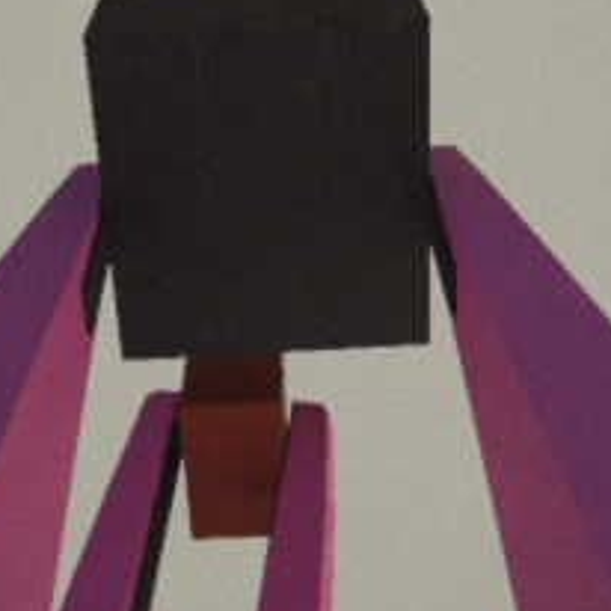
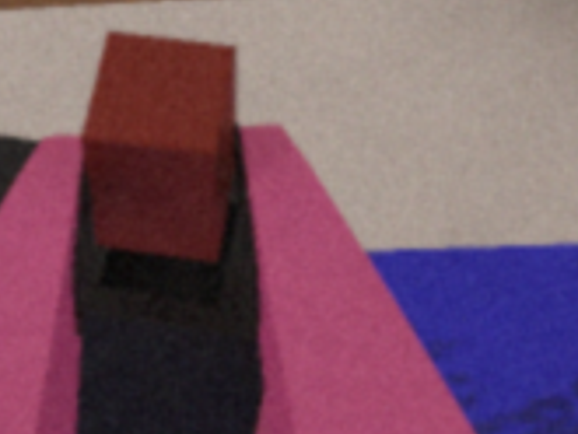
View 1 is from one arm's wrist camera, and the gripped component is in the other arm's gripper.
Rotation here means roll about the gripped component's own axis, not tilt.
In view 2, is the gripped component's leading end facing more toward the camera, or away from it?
away
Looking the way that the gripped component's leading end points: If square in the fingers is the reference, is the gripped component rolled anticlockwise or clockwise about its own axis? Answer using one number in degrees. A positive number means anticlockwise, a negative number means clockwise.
-12
